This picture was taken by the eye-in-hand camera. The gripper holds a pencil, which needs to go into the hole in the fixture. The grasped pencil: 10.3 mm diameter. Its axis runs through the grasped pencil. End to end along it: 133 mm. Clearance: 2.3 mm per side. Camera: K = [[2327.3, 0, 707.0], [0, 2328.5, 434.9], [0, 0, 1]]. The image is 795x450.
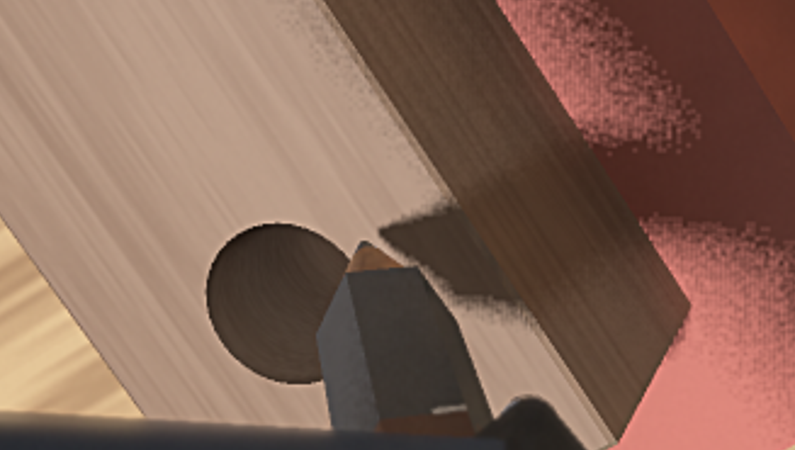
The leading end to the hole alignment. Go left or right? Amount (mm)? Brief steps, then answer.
Leading end at (364, 246), hole at (287, 304)
Gap along the axis ≈ 5.9 mm
Pushed straight in, it lands at (385, 225)
Its miss has a component of 103.9 px right
Scale that way ≈ 11.22 px/mm
Offset = 103.9 / 11.22 = 9.3 mm
So: 9.3 mm left
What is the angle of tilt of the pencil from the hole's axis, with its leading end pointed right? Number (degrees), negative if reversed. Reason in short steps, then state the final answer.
Leading end at (364, 246)
30 mm back along its center line: (392, 349)
If it were straight, that would be at (236, 375)
The difference has a component of 148.6 px right
At about 13.6 px/mm, that's 148.6 / 13.6 = 10.9 mm
Its back end leans asin(10.9 / 30) = 21° that way, so its leading end points left
So: -21
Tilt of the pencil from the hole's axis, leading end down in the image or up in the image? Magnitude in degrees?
4° down
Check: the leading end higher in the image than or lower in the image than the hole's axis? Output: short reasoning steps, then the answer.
Leading end at (364, 246), hole at (287, 304)
Gap along the axis ≈ 5.9 mm
Pushed straight in, it lands at (385, 225)
Its miss has a component of 85.2 px up in the image
Scale that way ≈ 11.13 px/mm
Offset = 85.2 / 11.13 = 7.7 mm
So: higher
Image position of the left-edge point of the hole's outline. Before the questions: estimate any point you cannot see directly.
(206, 300)
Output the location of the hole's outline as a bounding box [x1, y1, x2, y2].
[205, 223, 369, 384]
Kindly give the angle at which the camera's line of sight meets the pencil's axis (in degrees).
14
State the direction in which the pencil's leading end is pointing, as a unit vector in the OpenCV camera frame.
[-0.20, -0.32, 0.93]
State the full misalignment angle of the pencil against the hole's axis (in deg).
22
